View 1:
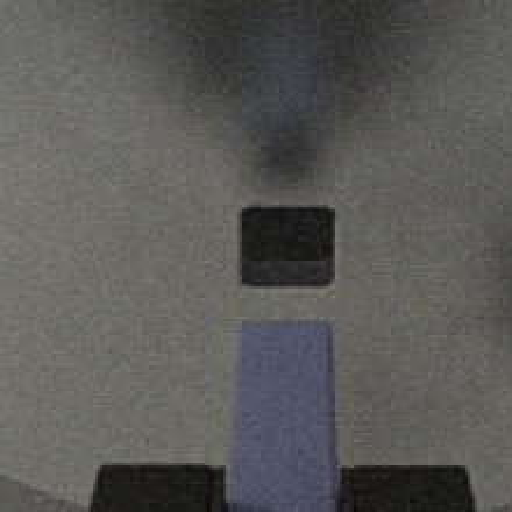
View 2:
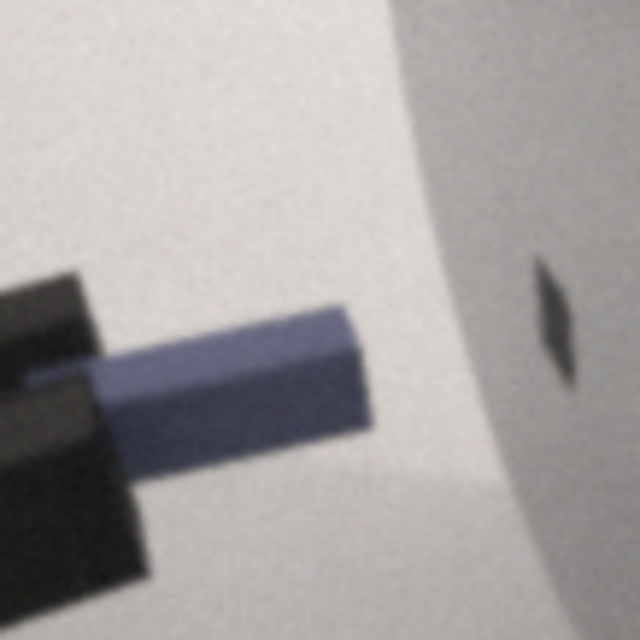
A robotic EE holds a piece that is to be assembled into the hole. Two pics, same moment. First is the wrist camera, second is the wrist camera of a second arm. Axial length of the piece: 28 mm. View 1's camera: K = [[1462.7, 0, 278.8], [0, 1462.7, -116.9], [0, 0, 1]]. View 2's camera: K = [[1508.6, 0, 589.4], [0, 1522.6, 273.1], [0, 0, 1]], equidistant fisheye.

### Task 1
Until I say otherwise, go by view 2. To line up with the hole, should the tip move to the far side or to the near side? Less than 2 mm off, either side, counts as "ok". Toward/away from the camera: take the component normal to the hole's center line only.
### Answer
ok
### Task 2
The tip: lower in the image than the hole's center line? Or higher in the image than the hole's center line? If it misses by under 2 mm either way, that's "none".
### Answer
none
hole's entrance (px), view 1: (287, 249)
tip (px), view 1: (284, 359)
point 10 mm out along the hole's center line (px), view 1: (287, 311)
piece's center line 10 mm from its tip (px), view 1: (283, 437)
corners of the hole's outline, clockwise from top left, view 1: (240, 208), (335, 208), (334, 289), (241, 289)
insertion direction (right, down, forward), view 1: [0.01, -0.34, 0.94]
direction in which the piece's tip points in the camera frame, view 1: [0.01, -0.34, 0.94]
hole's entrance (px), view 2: (554, 325)
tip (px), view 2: (358, 365)
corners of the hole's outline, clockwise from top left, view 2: (533, 252), (569, 303), (576, 399), (541, 345)
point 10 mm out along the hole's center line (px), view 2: (443, 351)
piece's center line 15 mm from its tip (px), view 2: (184, 405)
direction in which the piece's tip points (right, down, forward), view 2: [0.94, -0.21, 0.27]
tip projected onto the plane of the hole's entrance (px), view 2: (553, 321)
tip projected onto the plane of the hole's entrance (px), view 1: (285, 247)
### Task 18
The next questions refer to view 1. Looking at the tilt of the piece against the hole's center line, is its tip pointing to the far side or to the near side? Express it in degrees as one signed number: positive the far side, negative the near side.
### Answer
0
